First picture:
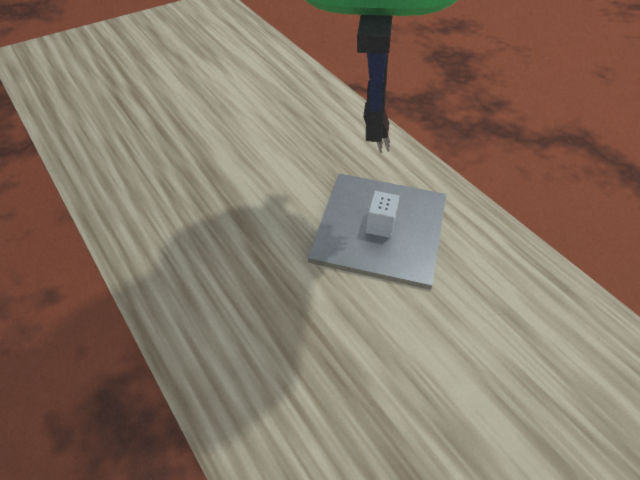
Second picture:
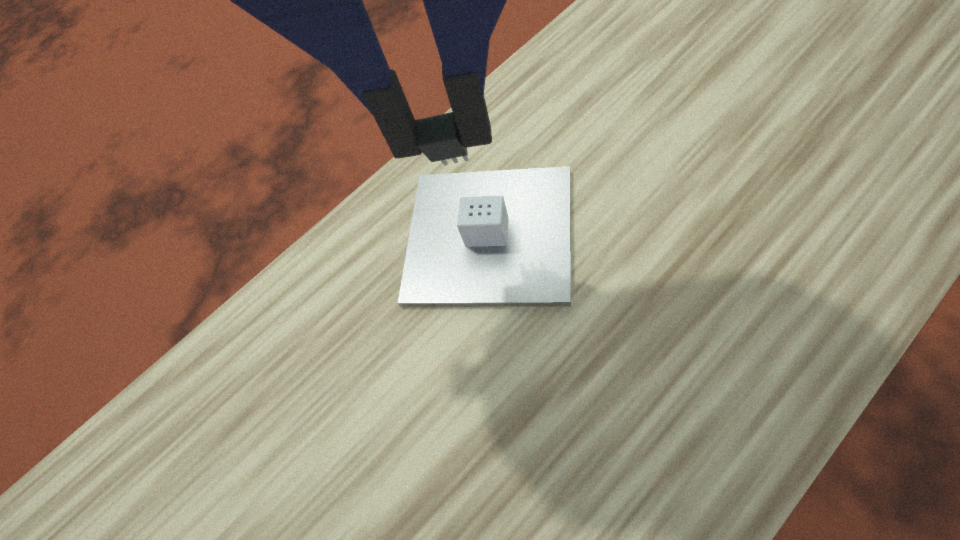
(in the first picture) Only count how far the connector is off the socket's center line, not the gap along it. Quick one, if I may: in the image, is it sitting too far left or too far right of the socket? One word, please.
left

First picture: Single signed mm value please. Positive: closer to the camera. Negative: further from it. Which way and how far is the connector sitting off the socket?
-1.3

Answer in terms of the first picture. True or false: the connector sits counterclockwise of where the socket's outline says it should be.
True.

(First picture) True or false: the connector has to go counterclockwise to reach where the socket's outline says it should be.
False.

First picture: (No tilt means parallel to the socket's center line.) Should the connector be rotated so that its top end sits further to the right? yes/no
yes
